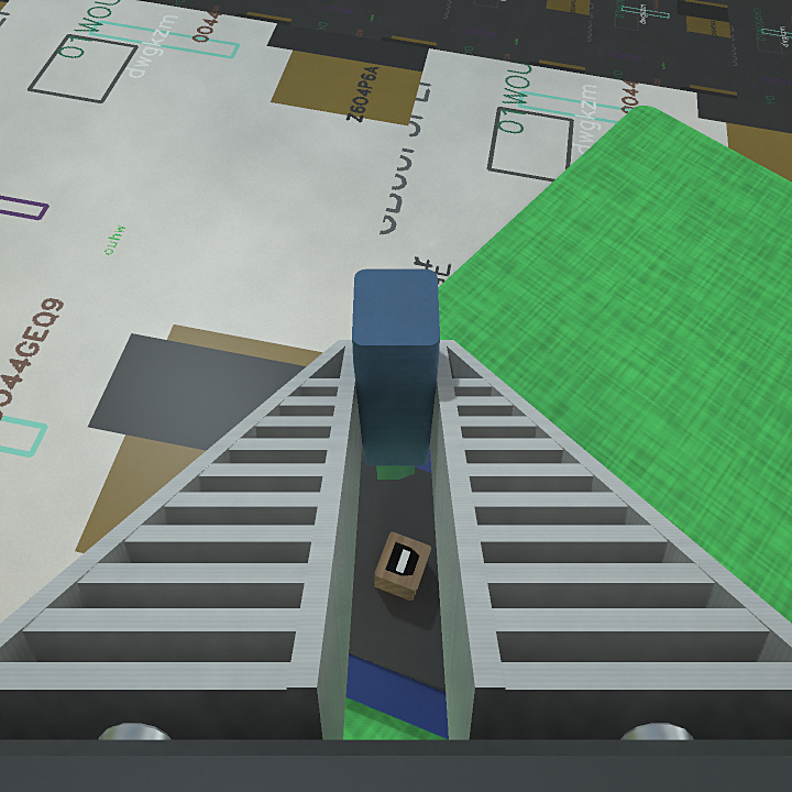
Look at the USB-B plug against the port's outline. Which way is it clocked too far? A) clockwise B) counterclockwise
B
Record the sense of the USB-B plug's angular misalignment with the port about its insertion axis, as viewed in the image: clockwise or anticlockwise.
anticlockwise
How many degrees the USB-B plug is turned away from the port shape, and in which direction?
20.1° counterclockwise
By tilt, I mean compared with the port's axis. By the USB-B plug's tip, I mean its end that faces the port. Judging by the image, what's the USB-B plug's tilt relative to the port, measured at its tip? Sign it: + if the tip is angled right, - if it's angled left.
2.8°
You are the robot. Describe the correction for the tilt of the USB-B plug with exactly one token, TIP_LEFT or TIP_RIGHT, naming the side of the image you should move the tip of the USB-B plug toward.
TIP_LEFT
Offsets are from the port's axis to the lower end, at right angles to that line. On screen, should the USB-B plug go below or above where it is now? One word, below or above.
below
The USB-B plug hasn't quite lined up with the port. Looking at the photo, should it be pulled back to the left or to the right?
It should be pulled back to the right.
